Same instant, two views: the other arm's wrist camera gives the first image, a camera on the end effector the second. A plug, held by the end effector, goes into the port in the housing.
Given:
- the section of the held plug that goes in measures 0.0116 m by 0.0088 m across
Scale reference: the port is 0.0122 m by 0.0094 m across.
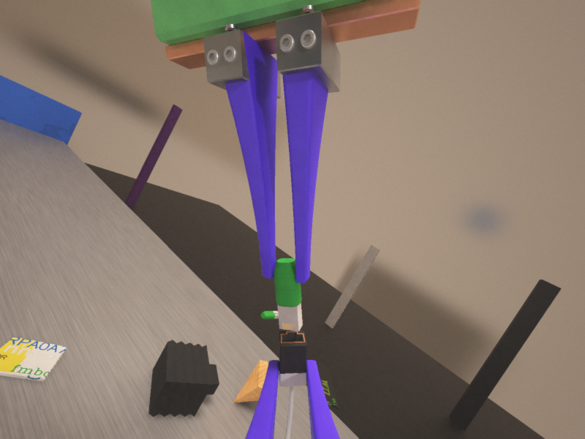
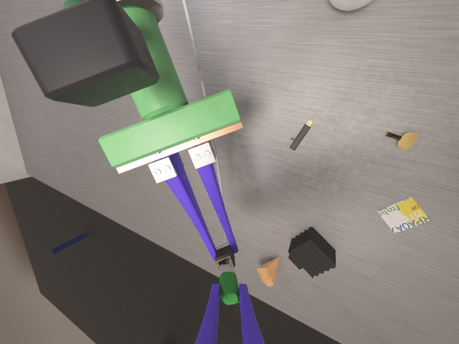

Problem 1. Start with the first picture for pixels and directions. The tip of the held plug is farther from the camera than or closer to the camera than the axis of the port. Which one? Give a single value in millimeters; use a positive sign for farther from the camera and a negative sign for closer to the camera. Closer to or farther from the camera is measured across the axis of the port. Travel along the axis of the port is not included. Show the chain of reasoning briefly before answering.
The first picture: leading end at (291, 327), port at (292, 338)
The second picture: leading end at (226, 267), port at (225, 262)
Let g be the gap along the axis, d the offset away from the first picture's camera, and s the offset to the right in the first picture
s ≈ -0.9 mm
In the first picture it looks 5.6 mm out along the axis: 0.84 g + 0.54 d = 5.6
In the second picture it looks 4.1 mm out along the axis: 0.5 g + 0.8 d + 0.32 s = 4.1
Solving: g = 5.2 mm, d = 2.2 mm
Final answer: 2.2

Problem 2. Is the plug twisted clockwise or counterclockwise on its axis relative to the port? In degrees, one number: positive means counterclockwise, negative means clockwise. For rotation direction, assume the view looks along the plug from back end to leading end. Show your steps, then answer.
Across its leading end, its midline runs from (281, 325) to (300, 328)
Matched to the port, that would run from (280, 328) to (301, 326)
So it's rolled about 24° clockwise
Final answer: -24
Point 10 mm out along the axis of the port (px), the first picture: (292, 321)
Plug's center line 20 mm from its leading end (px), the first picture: (288, 293)
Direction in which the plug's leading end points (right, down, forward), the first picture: [0.07, 0.99, 0.14]
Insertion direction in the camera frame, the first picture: [-0.01, 0.99, 0.13]
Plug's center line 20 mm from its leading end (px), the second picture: (228, 281)
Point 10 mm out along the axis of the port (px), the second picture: (224, 269)
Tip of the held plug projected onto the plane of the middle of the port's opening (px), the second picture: (226, 264)
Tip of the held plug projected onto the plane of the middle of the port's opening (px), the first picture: (291, 335)

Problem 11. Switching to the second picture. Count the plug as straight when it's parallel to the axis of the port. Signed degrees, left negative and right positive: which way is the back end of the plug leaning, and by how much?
+4°

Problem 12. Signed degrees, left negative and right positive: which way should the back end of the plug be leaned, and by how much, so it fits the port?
-4°
